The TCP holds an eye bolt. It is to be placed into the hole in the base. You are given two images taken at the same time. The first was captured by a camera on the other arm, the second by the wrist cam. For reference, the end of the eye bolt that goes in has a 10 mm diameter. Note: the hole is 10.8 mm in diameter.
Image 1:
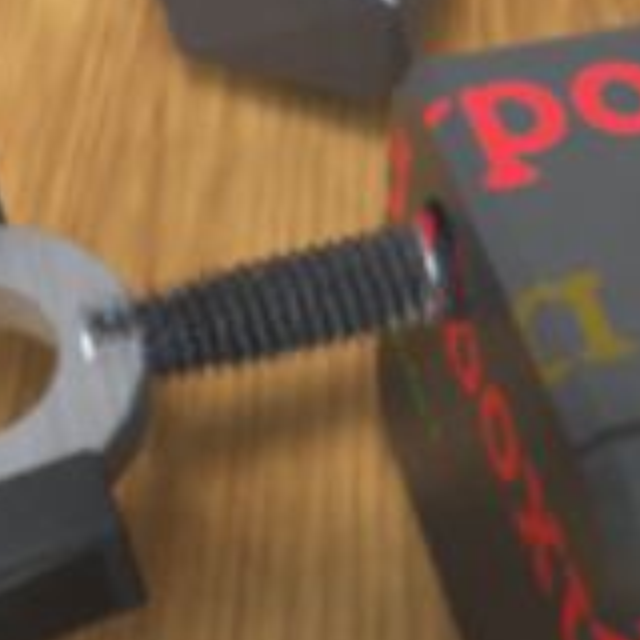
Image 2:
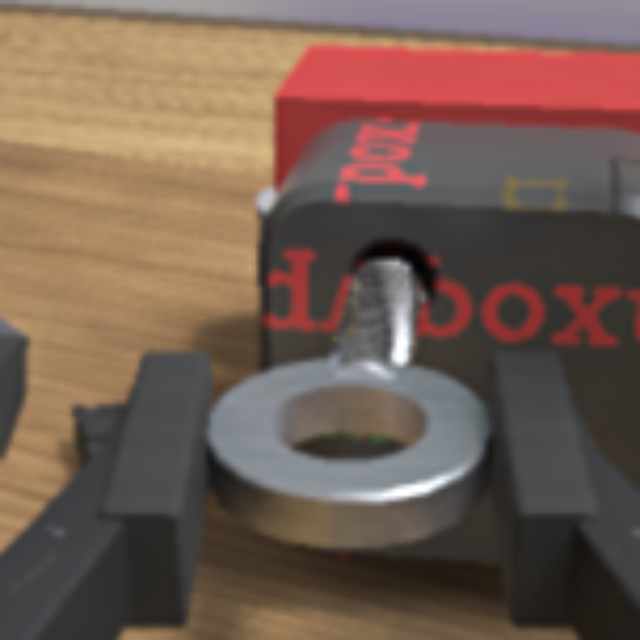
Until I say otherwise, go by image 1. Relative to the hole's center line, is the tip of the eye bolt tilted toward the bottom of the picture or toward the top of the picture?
up
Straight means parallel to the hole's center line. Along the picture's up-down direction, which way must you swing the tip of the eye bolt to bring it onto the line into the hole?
Downward
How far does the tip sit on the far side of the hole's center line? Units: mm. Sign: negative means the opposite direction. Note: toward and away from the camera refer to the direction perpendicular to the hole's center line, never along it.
1.4
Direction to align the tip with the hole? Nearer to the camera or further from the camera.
nearer
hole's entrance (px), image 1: x=443, y=265
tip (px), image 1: x=425, y=271
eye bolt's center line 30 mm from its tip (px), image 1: x=90, y=353
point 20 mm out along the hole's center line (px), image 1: x=219, y=310
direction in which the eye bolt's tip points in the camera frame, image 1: [0.96, -0.25, 0.15]
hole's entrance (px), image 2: x=392, y=280
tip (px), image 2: x=386, y=293
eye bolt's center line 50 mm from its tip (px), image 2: x=338, y=491
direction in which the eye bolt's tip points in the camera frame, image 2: [0.11, -0.46, 0.88]
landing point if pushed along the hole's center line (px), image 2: x=387, y=289
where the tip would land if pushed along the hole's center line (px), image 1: x=439, y=268
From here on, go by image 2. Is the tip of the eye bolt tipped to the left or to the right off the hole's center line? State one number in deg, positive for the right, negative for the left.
-1
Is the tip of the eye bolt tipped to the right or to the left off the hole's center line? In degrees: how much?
left, 1°
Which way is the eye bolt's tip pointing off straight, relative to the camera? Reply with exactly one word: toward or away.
toward
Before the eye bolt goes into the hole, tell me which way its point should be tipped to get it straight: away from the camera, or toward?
Away
